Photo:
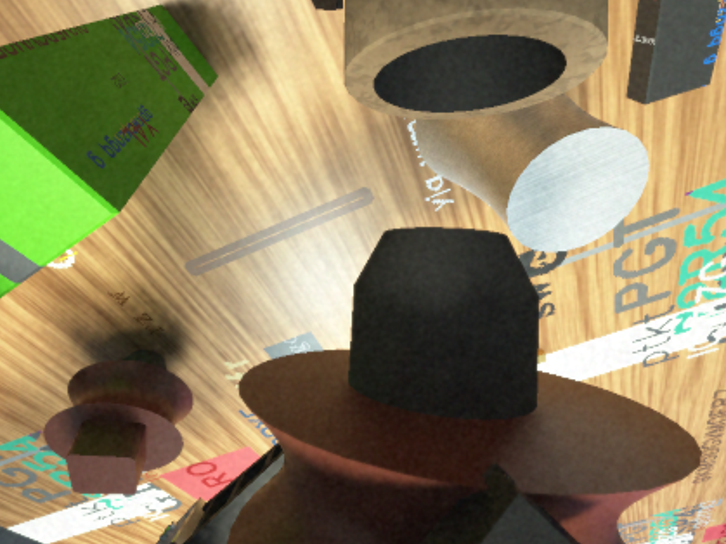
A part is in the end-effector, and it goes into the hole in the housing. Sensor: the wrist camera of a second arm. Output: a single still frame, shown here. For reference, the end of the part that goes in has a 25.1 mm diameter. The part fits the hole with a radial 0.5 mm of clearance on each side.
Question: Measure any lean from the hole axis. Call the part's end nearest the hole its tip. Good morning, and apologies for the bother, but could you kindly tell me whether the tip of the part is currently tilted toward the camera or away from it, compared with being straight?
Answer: Away
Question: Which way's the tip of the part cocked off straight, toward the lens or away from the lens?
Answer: Away
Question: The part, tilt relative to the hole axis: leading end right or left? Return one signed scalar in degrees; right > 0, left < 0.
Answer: 1
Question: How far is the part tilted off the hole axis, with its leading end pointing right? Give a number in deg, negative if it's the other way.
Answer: 1
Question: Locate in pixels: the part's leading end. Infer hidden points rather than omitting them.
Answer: (443, 235)
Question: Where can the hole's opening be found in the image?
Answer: (462, 82)
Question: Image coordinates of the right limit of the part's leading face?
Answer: (507, 237)
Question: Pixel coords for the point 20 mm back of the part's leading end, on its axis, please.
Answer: (437, 376)
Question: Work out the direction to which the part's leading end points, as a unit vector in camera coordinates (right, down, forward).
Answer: [0.06, -0.99, 0.08]
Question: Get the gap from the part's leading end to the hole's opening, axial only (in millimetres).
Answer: 22.3
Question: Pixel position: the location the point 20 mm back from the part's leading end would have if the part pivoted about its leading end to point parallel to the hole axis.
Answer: (441, 373)
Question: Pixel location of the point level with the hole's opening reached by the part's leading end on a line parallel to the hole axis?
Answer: (444, 82)
